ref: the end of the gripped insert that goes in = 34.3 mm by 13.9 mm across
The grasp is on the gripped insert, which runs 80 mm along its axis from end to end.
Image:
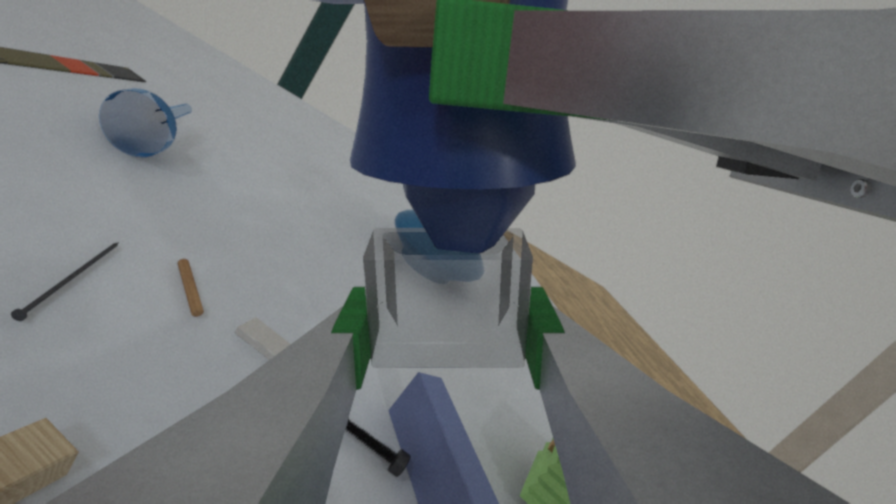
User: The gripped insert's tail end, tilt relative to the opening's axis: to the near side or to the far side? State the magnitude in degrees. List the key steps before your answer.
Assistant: If it were straight, the gripped insert would be seen about 67° from end-on
It's seen about 67° from end-on
Its tail end leans 67 - 67 = 0°
So: 0°

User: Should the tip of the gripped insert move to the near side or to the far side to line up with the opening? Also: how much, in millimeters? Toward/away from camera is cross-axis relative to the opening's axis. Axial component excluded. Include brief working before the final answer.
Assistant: Tip at (461, 246), opening at (447, 242)
Gap along the axis ≈ 0.7 mm
Pushed straight in, it lands at (461, 248)
Its miss has a component of 6.1 px to the near side
Scale that way ≈ 1.52 px/mm
Offset = 6.1 / 1.52 = 4.0 mm
So: Far side, 4.0 mm

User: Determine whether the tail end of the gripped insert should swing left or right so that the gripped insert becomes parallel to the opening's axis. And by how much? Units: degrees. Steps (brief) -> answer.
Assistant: Tip at (461, 246)
30 mm back along its center line: (463, 126)
If it were straight, that would be at (462, 126)
The difference has a component of 0.9 px right
At about 4.34 px/mm, that's 0.9 / 4.34 = 0.2 mm
Its tail end leans asin(0.2 / 30) = 0° that way
So: 0°

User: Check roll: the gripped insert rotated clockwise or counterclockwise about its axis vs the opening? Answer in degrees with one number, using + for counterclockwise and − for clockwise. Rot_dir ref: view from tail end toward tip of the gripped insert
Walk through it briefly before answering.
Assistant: Across its tip, its midline runs from (431, 243) to (491, 249)
Matched to the opening, that would run from (429, 246) to (492, 246)
So it's rolled about 14° clockwise
So: -14
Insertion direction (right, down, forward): [0.00, 0.91, 0.41]
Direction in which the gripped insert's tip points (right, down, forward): [-0.01, 0.92, 0.40]
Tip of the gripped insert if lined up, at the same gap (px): (447, 240)
